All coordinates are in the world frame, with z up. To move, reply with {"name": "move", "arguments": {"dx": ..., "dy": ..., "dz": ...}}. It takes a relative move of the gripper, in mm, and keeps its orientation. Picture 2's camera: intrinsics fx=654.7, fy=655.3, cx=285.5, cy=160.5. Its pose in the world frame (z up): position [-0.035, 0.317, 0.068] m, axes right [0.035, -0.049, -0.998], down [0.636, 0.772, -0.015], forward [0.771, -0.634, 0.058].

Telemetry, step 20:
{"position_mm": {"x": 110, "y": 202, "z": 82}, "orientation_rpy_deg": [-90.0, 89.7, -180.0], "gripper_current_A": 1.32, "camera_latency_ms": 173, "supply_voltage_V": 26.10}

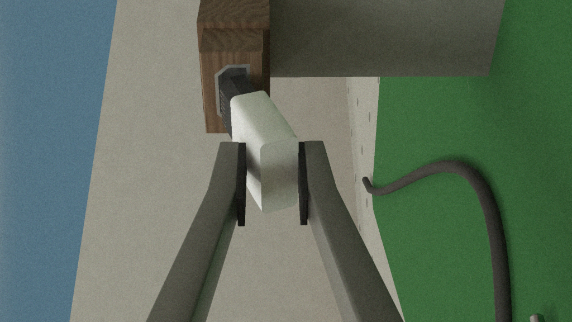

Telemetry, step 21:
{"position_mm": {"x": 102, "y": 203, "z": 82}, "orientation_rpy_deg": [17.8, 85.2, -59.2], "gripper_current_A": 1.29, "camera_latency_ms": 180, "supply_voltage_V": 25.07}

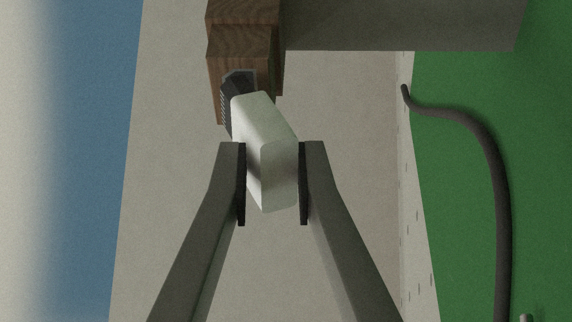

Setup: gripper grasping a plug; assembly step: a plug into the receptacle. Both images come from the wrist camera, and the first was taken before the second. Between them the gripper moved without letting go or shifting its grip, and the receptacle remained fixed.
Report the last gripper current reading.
1.29 A
